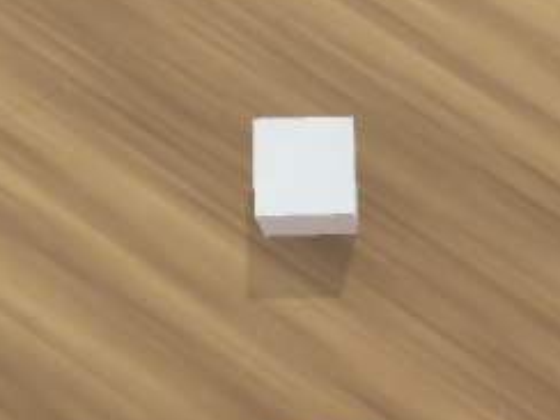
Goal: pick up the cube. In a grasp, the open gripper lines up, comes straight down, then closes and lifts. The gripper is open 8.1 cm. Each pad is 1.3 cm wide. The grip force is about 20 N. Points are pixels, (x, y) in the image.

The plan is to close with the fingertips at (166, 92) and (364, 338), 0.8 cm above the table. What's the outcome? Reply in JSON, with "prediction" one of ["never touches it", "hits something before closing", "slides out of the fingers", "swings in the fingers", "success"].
{"prediction": "slides out of the fingers"}
